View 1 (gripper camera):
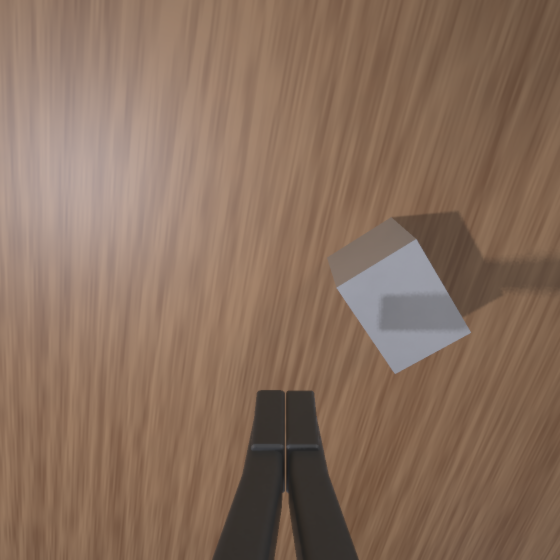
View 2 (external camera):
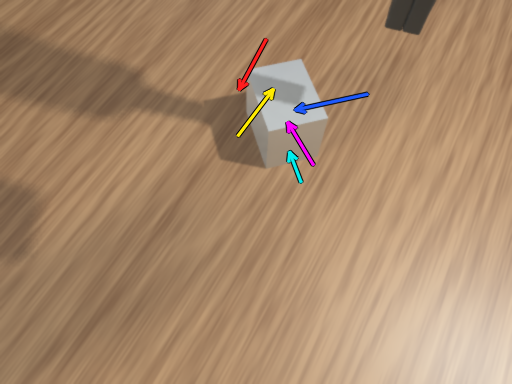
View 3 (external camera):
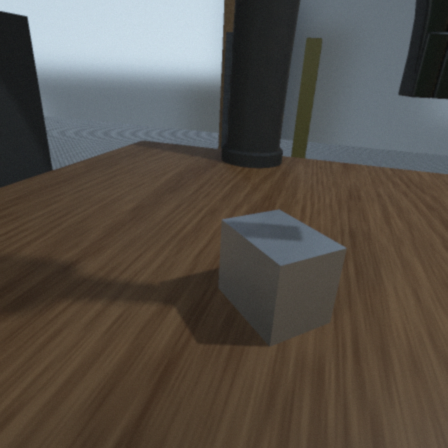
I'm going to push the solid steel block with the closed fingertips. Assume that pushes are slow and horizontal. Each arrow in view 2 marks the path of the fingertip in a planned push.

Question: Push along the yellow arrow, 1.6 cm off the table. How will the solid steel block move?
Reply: It slides, and turns clockwise by about 40° (seen from above).

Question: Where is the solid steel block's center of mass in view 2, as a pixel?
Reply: [283, 114]
